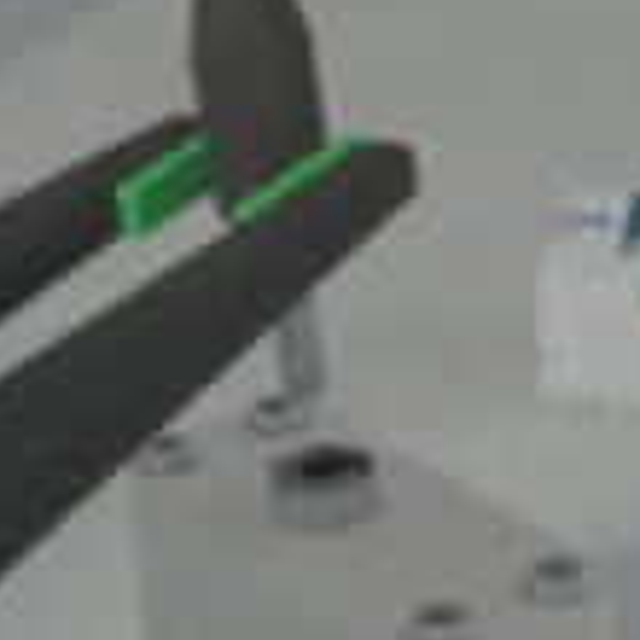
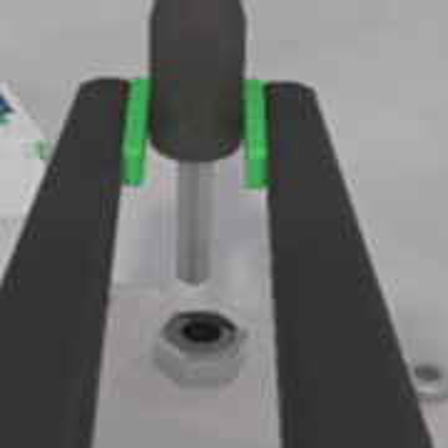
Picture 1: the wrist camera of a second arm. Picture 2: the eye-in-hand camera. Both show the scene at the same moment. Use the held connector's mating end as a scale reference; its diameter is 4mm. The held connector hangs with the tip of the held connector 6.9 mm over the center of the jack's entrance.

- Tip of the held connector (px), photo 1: (306, 392)
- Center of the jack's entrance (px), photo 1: (322, 467)
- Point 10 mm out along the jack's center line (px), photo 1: (313, 363)
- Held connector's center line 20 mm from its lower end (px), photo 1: (271, 179)
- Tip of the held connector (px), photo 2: (193, 278)
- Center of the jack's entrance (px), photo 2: (201, 332)
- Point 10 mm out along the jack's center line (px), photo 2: (205, 255)
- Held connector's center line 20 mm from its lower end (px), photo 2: (195, 122)
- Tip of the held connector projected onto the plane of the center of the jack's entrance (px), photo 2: (190, 330)
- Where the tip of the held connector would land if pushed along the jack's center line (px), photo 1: (312, 464)
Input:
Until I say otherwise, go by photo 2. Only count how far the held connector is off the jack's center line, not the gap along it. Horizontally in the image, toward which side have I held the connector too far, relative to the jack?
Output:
The left.
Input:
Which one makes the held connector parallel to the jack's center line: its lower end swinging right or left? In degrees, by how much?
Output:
1.8 degrees left
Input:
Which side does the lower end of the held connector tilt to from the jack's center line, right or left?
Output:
Right
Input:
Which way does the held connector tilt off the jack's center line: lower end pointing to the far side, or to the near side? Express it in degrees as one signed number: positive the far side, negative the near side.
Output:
+4.0
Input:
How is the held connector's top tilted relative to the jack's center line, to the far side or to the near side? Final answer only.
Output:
Near side
